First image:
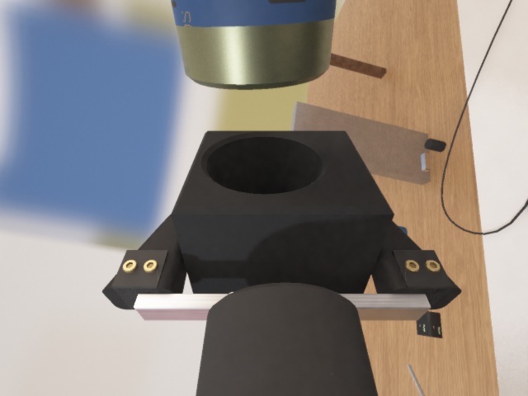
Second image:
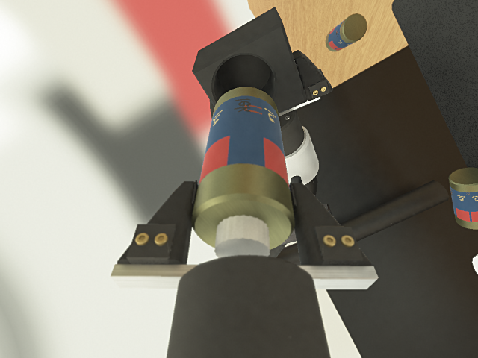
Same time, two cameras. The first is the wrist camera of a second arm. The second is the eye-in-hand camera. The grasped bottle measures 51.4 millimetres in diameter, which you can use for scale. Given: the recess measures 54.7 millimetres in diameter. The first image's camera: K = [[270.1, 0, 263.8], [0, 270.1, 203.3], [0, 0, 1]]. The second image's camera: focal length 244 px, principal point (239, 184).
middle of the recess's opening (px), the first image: (264, 157)
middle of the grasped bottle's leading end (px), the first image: (257, 72)
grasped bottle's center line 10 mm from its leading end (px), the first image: (256, 40)
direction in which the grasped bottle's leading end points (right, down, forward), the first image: [0.04, 0.80, 0.60]
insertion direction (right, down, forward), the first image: [0.00, 0.79, 0.62]
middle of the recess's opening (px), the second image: (244, 88)
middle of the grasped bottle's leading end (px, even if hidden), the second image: (245, 117)
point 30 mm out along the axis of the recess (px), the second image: (245, 105)
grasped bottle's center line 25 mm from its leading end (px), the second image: (245, 135)
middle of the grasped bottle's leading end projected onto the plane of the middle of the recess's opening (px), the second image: (244, 94)
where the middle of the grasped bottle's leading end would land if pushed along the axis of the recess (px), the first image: (258, 163)
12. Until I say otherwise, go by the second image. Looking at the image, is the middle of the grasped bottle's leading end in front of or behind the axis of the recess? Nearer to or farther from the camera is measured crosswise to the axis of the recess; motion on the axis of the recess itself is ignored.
behind
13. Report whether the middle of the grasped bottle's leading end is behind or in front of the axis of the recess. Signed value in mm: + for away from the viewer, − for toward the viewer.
6.0
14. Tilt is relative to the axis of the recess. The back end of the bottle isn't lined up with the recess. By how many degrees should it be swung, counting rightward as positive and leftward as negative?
+2°
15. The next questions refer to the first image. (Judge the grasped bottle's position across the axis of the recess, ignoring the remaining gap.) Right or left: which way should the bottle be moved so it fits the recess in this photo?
right
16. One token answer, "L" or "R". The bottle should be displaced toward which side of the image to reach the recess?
R
